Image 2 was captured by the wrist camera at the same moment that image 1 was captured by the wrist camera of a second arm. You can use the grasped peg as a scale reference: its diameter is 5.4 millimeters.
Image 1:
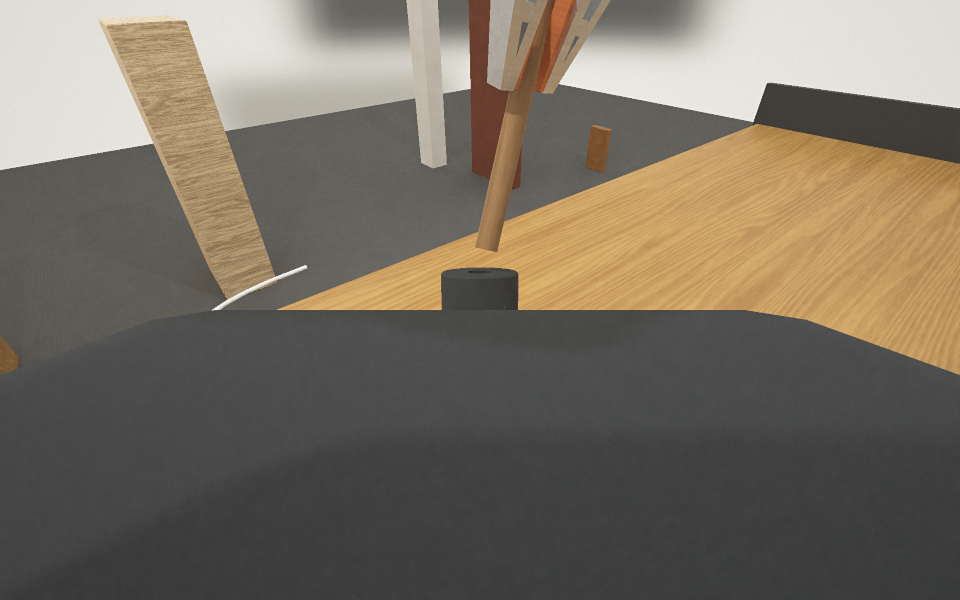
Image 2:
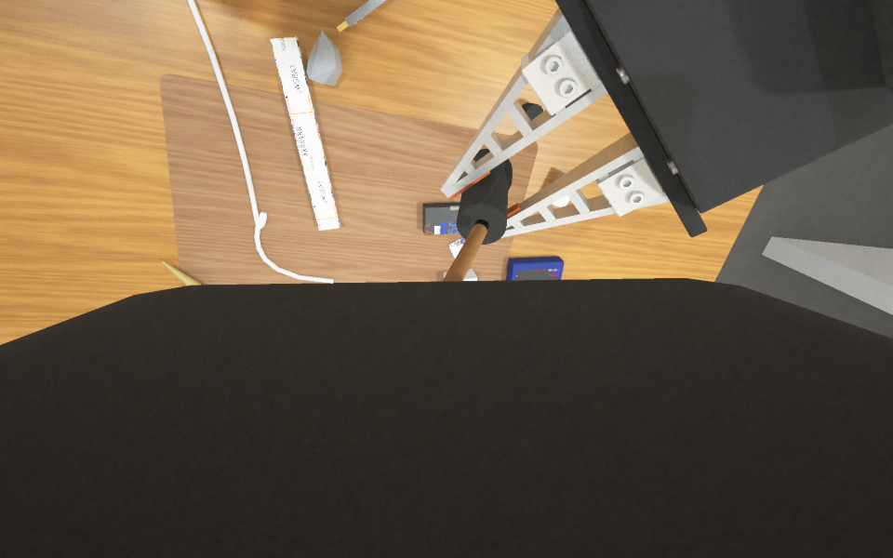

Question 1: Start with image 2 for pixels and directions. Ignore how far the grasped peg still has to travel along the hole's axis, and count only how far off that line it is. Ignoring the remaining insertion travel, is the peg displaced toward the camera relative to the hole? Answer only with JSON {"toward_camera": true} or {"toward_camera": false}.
{"toward_camera": true}

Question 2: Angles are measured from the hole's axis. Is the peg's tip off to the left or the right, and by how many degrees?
The right, 11°

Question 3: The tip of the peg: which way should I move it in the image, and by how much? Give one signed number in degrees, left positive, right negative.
11°

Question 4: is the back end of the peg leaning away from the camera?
no
